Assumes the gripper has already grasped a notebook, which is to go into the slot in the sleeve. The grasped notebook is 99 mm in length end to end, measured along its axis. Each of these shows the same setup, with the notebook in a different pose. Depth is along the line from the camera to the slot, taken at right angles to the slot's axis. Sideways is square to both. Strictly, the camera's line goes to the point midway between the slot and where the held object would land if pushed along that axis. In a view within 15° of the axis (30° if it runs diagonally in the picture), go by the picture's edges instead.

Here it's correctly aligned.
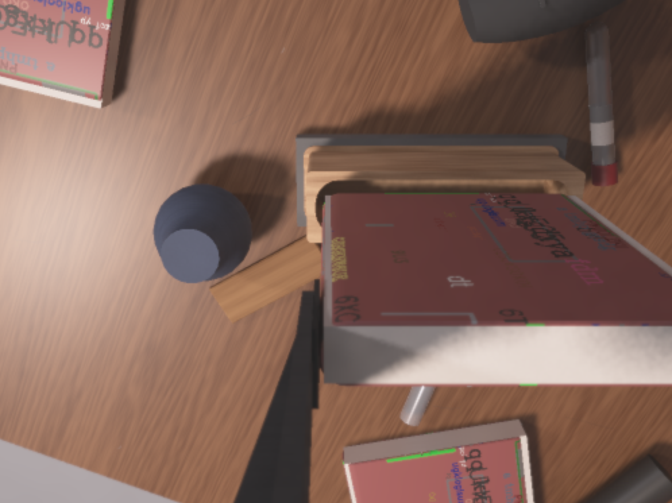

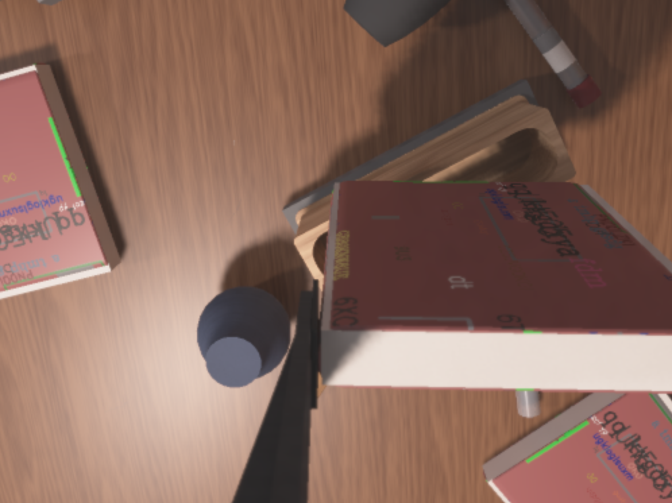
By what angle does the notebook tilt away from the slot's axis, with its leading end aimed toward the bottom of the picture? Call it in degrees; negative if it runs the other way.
-6.5

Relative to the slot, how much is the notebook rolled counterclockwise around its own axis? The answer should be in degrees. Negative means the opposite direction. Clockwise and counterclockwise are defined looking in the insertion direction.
-28.7

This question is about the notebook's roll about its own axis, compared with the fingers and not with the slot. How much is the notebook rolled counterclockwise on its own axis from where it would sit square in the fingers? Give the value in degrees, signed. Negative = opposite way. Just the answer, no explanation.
0.2
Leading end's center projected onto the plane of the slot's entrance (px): (455, 199)

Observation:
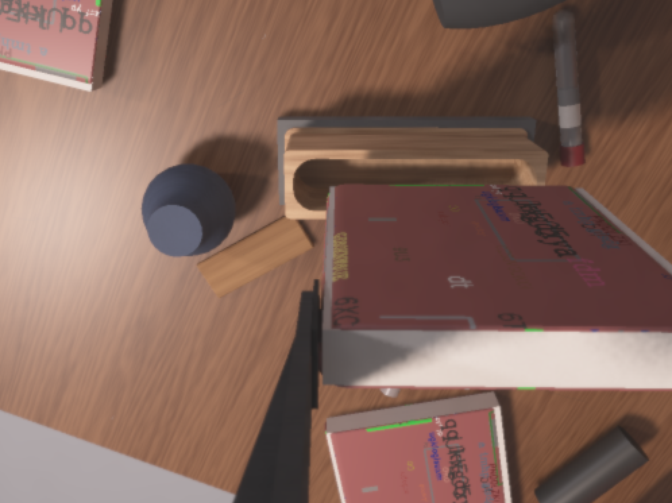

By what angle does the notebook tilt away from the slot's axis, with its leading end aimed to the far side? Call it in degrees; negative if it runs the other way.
-1.0

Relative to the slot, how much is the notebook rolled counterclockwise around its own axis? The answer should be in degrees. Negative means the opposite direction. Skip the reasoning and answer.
0.0

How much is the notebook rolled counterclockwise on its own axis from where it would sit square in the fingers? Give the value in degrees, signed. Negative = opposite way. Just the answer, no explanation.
0.0
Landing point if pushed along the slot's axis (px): (441, 187)

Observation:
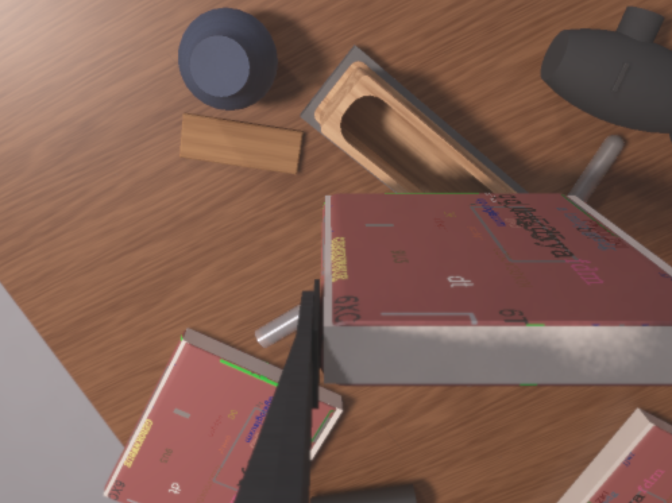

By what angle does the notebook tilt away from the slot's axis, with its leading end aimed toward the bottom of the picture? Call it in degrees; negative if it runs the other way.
0.8

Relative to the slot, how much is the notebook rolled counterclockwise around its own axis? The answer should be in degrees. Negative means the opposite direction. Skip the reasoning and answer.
38.8

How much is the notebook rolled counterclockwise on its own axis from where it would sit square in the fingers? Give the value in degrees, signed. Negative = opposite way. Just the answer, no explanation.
0.0
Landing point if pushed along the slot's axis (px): (432, 191)

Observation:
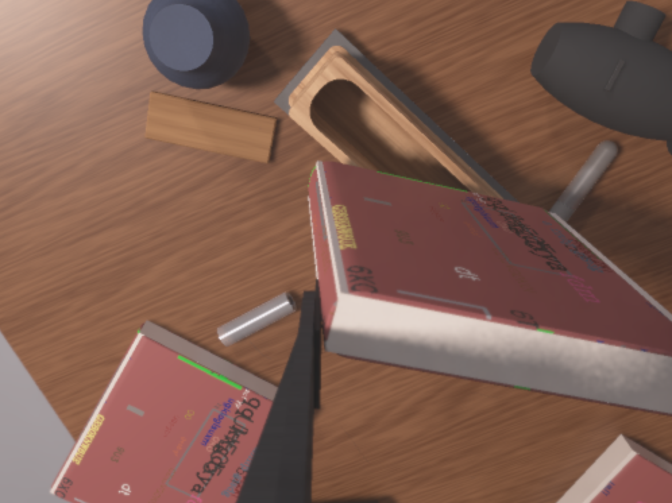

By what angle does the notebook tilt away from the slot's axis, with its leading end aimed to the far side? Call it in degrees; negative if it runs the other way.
-3.8

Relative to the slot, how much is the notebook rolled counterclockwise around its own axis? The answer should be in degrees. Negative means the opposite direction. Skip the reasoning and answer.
28.2

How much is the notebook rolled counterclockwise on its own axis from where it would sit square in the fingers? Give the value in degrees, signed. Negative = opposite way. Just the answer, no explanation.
-13.6
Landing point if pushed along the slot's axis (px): (426, 195)

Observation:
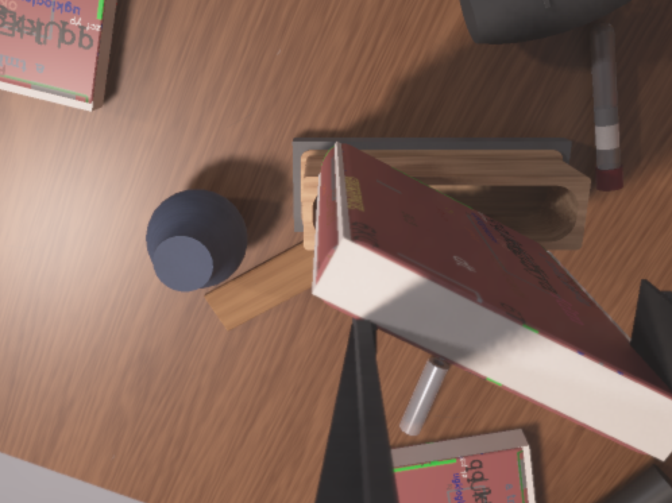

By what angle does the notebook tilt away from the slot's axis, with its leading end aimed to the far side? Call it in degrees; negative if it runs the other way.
0.0

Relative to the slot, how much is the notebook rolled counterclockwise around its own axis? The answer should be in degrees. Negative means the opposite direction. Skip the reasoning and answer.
-27.5

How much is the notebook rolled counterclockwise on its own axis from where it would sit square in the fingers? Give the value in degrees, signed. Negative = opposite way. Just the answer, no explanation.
-27.5
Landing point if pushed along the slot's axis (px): (435, 213)

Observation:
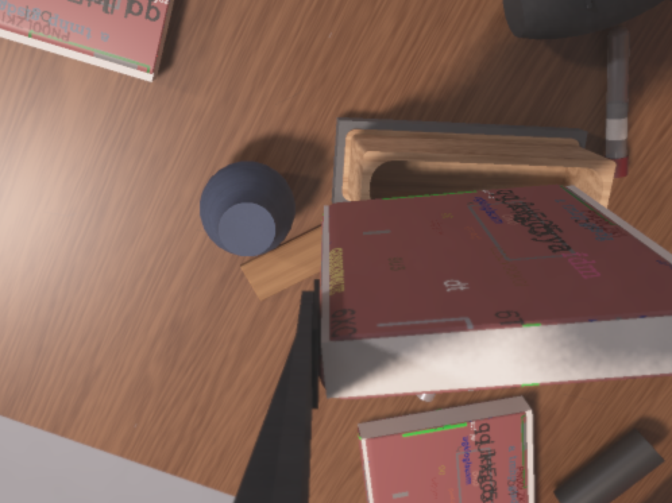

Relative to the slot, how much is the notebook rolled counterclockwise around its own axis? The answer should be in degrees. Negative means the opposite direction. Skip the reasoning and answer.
8.3

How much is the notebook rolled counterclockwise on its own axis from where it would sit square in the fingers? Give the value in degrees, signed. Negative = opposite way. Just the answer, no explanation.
4.9
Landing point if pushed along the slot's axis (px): (430, 196)

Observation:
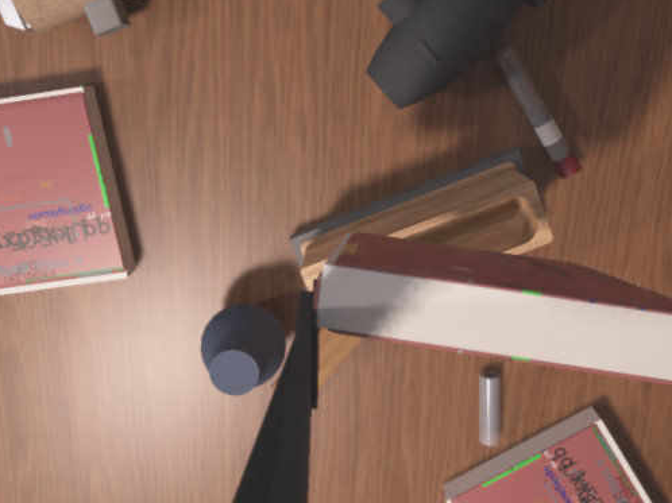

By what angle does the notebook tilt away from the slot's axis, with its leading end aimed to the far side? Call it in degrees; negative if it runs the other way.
10.8

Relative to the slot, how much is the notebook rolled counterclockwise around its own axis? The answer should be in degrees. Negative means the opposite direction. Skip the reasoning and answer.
-29.6

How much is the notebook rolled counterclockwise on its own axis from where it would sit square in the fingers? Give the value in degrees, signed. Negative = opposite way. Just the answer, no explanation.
-7.8
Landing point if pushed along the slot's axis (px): (449, 245)
